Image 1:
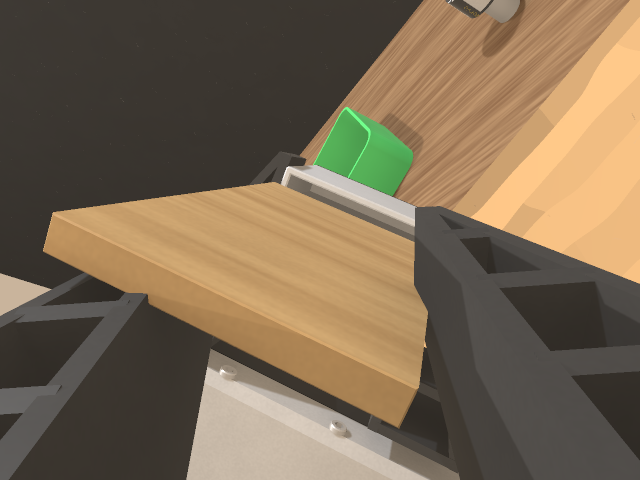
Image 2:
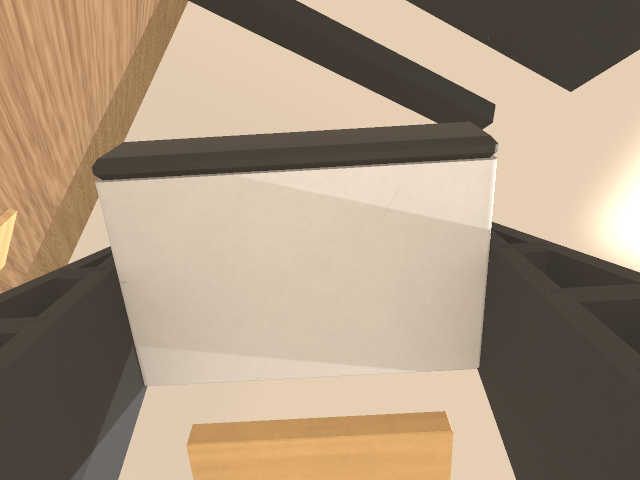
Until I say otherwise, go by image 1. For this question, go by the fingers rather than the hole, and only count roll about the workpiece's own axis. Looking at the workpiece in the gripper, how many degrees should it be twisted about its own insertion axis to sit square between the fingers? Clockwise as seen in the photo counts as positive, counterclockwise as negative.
-26°

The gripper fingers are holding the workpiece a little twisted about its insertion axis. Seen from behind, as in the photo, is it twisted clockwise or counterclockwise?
Clockwise
